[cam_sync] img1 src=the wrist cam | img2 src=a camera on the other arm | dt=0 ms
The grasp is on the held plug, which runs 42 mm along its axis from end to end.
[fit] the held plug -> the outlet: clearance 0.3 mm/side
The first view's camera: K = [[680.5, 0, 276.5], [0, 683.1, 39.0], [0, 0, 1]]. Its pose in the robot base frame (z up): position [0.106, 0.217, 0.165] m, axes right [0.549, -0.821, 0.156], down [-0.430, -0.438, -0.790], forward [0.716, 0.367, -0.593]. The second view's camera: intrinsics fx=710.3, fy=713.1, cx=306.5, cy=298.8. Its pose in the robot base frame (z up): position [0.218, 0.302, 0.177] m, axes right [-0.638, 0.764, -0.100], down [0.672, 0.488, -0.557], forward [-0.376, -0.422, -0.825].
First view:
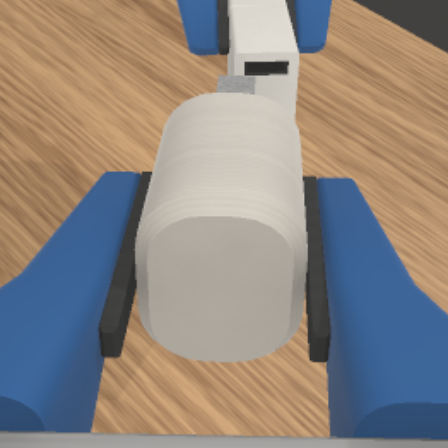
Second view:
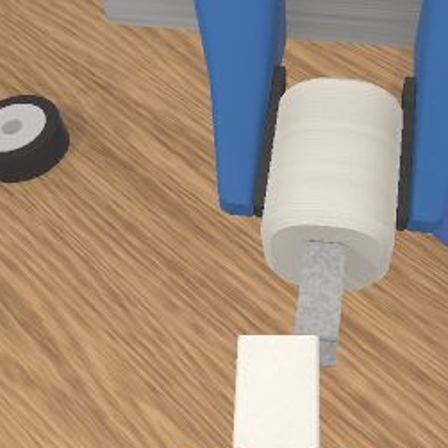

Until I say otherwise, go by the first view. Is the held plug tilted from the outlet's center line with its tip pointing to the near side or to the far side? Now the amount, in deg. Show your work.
Tip at x=236, y=110
30 mm back along its center line: x=226, y=226
If it were straight, that would be at x=249, y=241
The difference has a component of 16.6 px to the near side
At about 5.15 px/mm, that's 16.6 / 5.15 = 3.2 mm
Its tail end leans asin(3.2 / 30) = 6° that way, so its tip points to the far side
Final answer: 6° to the far side
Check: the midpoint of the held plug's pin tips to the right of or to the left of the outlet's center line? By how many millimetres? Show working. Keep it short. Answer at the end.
Tip at x=236, y=110, outlet at x=265, y=98
Gap along the axis ≈ 1.9 mm
Pushed straight in, it lands at x=235, y=103
Its miss has a component of 30.1 px left
Scale that way ≈ 5.61 px/mm
Offset = 30.1 / 5.61 = 5.4 mm
Final answer: 5.4 mm left
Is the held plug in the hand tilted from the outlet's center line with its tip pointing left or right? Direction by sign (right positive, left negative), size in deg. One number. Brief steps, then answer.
Tip at x=236, y=110
30 mm back along its center line: x=226, y=226
If it were straight, that would be at x=249, y=241
The difference has a component of 20.4 px left
At about 7.3 px/mm, that's 20.4 / 7.3 = 2.8 mm
Its tail end leans asin(2.8 / 30) = 5° that way, so its tip points right
Final answer: 5
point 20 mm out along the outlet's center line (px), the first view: x=277, y=175
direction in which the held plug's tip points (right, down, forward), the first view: [-0.01, -0.43, 0.90]
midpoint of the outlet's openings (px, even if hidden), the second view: x=280, y=361
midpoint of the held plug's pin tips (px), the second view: x=315, y=352
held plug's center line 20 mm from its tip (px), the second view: x=328, y=235
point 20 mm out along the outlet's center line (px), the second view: x=282, y=247
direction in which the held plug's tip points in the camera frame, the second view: [-0.11, 0.92, -0.37]
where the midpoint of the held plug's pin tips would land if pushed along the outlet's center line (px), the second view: x=315, y=364
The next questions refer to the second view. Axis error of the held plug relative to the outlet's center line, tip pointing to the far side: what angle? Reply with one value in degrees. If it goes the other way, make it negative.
6
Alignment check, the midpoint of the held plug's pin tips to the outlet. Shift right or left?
left
